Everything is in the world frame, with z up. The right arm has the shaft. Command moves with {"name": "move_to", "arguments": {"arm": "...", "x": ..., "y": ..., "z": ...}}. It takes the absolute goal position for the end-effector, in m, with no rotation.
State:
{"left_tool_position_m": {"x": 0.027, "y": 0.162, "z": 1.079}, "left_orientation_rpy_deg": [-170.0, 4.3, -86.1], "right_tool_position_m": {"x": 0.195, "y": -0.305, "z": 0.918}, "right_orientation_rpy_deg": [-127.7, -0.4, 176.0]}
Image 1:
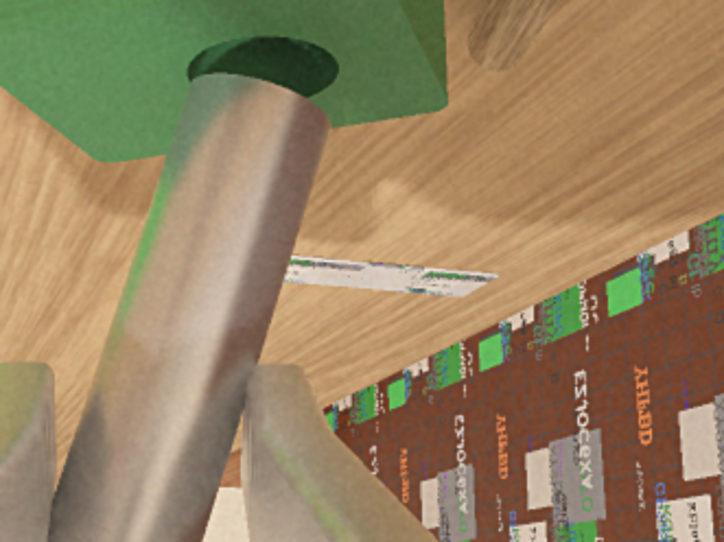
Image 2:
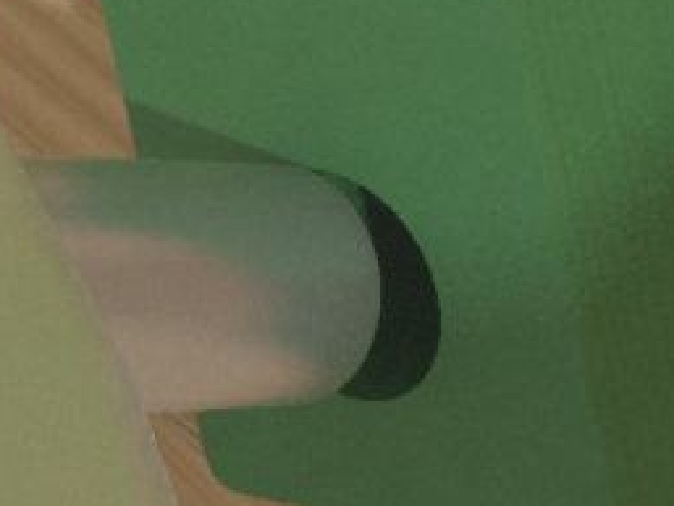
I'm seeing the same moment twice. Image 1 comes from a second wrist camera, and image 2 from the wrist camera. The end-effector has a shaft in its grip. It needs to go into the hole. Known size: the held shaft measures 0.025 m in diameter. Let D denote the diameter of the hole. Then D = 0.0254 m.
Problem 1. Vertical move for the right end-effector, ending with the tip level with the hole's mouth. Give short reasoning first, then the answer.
Now at {"x": 0.195, "y": -0.305, "z": 0.918}
Move by {"x": 0.000, "y": 0.000, "z": -0.005}
x: 0.195 + 0.000 = 0.195
y: -0.305 + 0.000 = -0.305
z: 0.918 - 0.005 = 0.913
Answer: {"name": "move_to", "arguments": {"arm": "right", "x": 0.195, "y": -0.305, "z": 0.913}}
